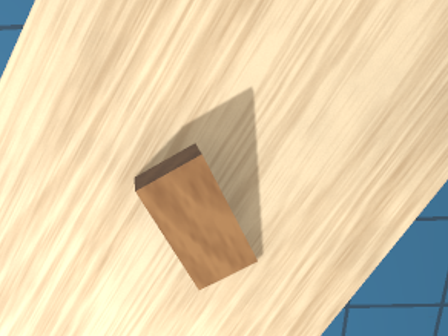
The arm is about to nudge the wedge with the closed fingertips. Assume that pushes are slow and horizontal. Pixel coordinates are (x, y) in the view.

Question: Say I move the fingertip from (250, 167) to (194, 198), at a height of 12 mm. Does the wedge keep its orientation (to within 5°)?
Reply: No.
